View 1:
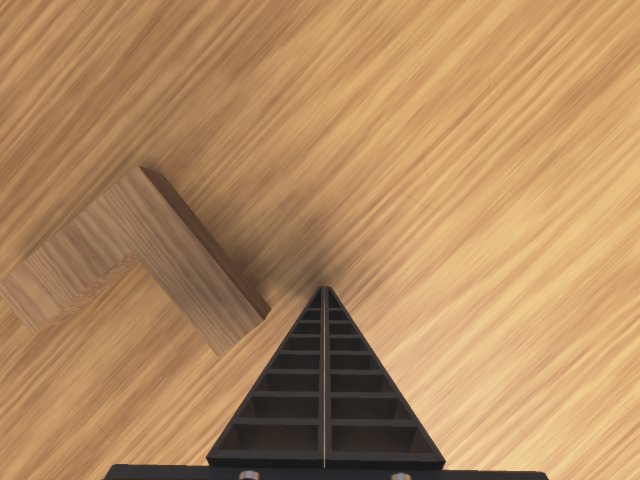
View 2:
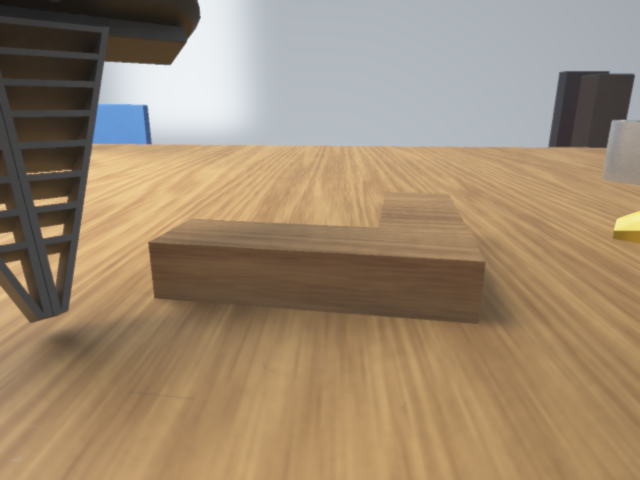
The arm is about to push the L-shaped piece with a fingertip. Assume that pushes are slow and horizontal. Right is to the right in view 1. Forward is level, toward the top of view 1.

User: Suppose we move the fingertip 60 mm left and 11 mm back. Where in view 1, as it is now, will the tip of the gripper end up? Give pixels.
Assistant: [213, 317]

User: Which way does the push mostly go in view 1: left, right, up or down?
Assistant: left

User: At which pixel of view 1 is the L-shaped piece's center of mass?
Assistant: [143, 262]

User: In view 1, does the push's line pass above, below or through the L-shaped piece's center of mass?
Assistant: Below it

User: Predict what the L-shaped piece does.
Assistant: It slides, and turns clockwise by about 15° (seen from above).

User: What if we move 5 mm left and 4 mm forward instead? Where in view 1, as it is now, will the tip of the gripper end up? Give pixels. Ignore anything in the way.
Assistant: [314, 290]
